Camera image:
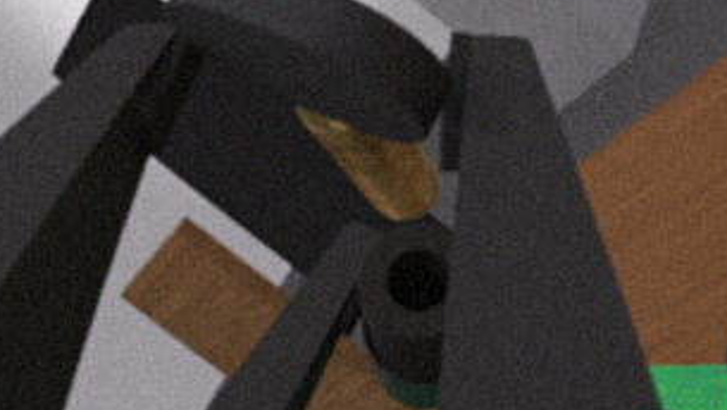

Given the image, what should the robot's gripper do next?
Tilt the held thumb screw's rear end 13° to the right and 2° further from the camera, pivoting on its leading end. Move the held thumb screw 3.8 mm nearer to the camera. Then guide it straight in.
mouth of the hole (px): [418, 279]
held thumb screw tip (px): [407, 188]
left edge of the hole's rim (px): [385, 283]
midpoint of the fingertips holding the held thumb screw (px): [324, 44]
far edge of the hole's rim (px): [415, 248]
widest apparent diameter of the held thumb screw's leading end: 69 px
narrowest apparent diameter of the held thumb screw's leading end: 62 px
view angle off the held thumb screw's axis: 26°
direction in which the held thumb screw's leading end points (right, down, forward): [0.21, 0.43, 0.88]
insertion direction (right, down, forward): [0.00, 0.50, 0.86]
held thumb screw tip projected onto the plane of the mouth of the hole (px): [415, 258]
